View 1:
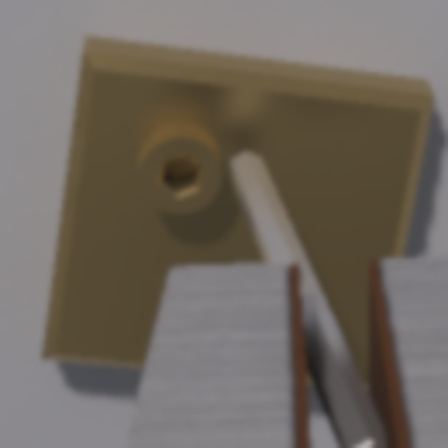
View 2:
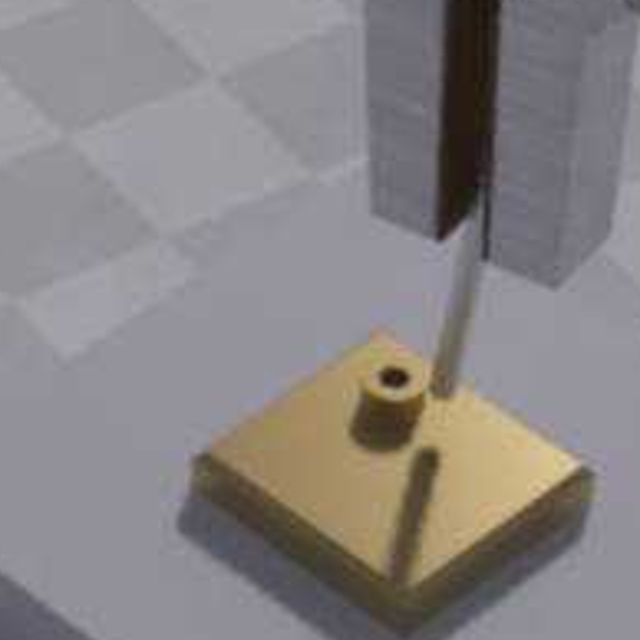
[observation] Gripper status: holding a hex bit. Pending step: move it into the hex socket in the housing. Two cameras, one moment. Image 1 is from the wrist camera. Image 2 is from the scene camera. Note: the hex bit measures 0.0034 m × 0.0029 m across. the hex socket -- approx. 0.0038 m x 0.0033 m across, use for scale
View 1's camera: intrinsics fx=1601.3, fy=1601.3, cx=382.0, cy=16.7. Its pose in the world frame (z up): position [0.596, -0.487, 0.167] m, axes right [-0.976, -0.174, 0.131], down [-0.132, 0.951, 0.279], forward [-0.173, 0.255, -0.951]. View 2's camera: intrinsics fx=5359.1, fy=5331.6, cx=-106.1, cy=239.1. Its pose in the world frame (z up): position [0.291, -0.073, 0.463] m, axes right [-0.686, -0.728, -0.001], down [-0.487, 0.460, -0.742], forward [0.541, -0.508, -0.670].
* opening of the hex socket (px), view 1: (180, 176)
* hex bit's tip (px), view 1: (245, 166)
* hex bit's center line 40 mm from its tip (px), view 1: (340, 390)
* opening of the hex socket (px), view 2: (394, 377)
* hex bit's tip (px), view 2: (442, 392)
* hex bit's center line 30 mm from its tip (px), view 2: (480, 224)
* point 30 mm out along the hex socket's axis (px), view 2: (410, 188)
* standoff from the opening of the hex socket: 0.3 mm
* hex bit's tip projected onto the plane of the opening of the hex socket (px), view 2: (441, 394)
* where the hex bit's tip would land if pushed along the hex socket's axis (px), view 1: (245, 165)
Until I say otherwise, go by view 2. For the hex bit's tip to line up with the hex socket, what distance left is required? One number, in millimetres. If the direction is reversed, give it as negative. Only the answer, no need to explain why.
5.7
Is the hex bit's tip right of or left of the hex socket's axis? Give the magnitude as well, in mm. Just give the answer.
right, 5.7 mm
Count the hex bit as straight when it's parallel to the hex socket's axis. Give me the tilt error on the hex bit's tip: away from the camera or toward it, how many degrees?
Away from the camera, 5.5°
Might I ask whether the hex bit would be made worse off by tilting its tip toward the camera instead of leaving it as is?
No
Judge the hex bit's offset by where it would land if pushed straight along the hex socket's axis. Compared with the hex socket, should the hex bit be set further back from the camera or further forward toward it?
Further back
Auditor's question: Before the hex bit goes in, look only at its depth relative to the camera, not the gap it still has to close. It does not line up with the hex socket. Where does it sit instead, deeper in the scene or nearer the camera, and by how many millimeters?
Nearer the camera, 2.3 mm
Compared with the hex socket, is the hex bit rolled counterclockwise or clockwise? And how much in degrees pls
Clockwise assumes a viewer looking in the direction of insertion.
counterclockwise, 10.4°
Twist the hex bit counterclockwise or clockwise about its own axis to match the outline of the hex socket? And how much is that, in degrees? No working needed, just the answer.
clockwise, 10.4°
